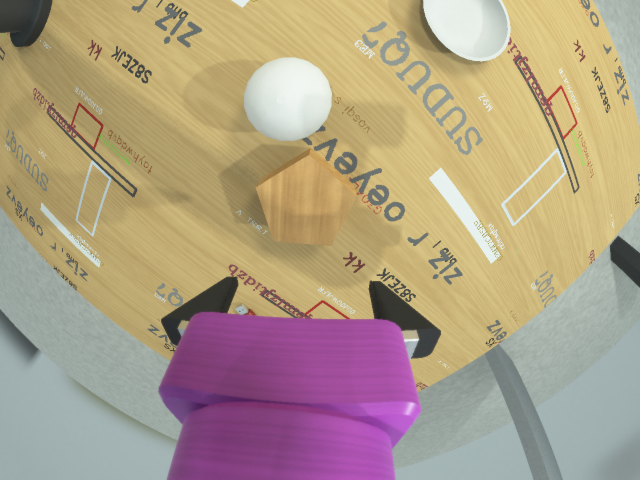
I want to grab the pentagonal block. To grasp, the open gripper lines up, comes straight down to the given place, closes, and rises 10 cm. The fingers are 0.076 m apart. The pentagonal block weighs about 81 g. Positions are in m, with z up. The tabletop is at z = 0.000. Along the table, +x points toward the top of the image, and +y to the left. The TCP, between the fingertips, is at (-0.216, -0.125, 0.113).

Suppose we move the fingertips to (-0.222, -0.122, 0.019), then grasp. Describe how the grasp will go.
It's held firmly, and lifts cleanly.

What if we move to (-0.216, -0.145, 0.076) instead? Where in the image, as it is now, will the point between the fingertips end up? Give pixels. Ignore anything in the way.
(336, 249)

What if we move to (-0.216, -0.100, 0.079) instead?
(269, 251)
